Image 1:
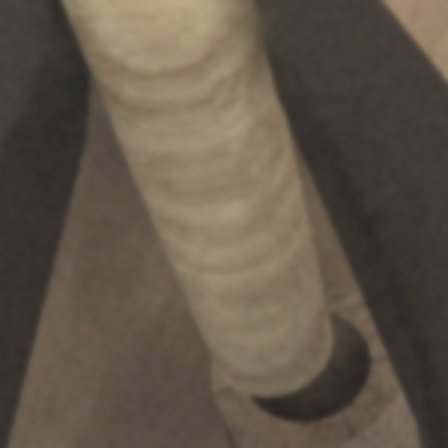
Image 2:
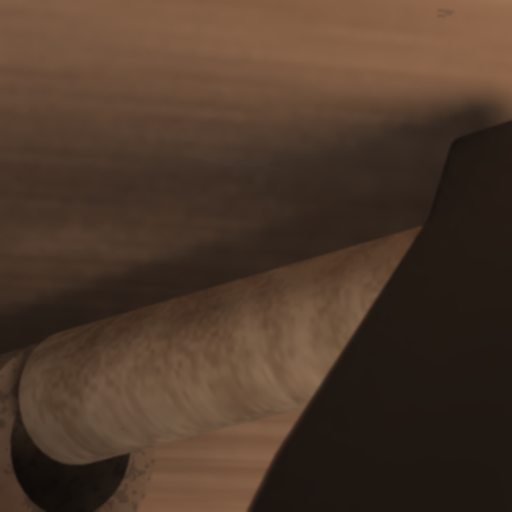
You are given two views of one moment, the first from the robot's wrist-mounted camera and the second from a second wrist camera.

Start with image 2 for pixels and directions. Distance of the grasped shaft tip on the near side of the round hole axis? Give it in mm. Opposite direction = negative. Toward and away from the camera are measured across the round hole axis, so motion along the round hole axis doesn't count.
-0.1

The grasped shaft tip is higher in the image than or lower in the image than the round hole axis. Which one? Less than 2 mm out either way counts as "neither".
Higher

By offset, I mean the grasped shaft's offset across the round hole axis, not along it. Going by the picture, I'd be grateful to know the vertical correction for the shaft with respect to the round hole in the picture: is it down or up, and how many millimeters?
Down, 6.9 mm
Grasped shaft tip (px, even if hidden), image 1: [273, 348]
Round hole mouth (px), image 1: [306, 364]
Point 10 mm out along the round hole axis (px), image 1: [298, 338]
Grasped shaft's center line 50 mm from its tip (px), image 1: [218, 176]
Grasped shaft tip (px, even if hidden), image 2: [69, 398]
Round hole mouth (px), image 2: [75, 442]
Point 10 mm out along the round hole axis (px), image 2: [129, 427]
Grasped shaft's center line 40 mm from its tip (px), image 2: [291, 337]
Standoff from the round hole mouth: 0.3 mm
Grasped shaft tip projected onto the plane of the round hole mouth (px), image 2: [67, 399]
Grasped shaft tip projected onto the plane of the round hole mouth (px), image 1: [273, 349]

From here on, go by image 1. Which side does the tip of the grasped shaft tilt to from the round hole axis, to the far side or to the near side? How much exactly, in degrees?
Far side, 0.4 degrees
